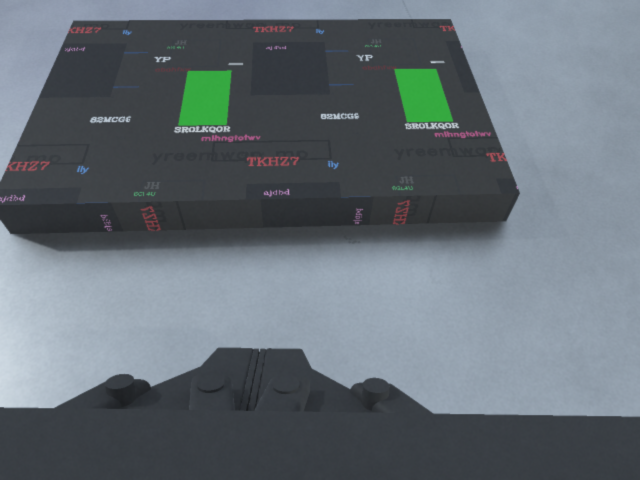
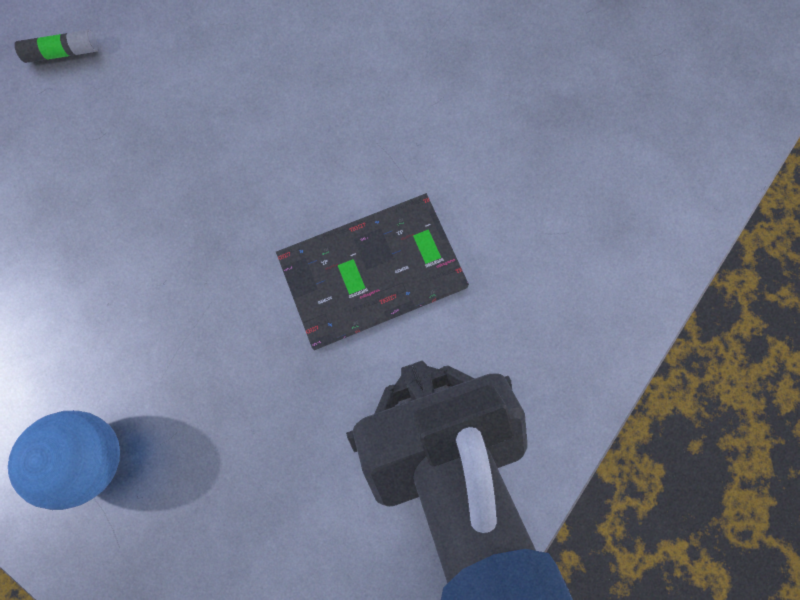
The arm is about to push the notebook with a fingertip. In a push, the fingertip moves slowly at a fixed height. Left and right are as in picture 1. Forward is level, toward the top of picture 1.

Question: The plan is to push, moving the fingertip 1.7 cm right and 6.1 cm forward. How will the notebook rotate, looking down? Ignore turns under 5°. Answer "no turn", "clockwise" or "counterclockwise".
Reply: counterclockwise
